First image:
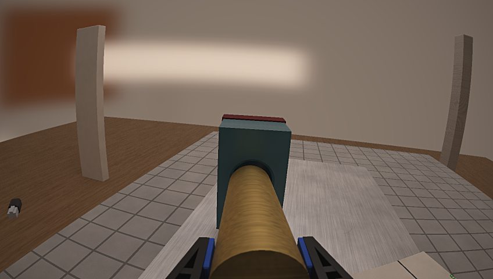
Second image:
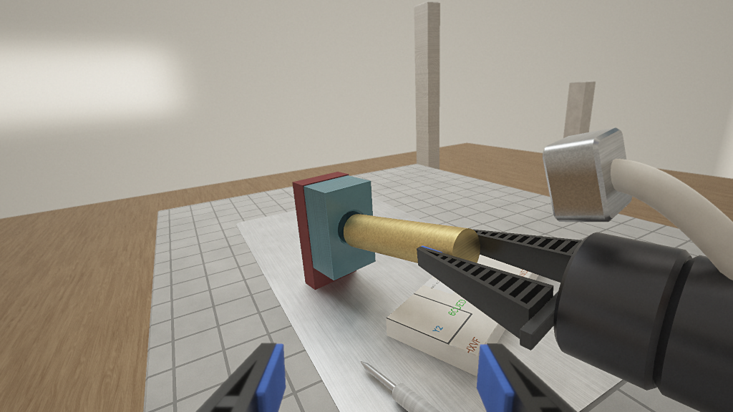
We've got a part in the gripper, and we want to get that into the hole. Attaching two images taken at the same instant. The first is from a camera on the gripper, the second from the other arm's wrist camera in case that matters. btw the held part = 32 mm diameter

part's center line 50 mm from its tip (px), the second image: [393, 237]
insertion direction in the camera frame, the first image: [0.00, -0.25, 0.97]
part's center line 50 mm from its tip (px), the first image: [252, 209]
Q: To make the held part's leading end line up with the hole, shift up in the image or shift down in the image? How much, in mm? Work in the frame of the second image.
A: up, 1 mm
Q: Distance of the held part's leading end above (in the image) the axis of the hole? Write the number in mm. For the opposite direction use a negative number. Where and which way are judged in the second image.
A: -1
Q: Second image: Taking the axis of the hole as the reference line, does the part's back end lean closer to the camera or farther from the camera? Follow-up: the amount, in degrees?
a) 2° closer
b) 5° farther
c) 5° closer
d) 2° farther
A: c
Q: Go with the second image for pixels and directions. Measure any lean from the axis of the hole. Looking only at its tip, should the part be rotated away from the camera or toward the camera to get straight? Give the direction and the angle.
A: Toward the camera, 5°
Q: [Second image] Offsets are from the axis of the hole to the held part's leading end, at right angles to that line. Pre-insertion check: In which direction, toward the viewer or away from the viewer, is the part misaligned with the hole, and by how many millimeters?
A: Toward the viewer, 1 mm
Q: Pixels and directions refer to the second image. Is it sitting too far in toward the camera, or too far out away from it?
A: Too far in toward the camera
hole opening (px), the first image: [251, 181]
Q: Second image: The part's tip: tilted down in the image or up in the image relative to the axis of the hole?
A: down
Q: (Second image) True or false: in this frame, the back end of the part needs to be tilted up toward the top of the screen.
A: False
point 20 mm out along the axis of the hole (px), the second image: [365, 232]
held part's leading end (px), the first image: [249, 186]
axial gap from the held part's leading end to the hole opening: 10 mm
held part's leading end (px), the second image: [357, 230]
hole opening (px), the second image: [352, 227]
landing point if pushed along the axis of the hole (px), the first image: [249, 181]
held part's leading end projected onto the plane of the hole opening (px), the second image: [351, 228]
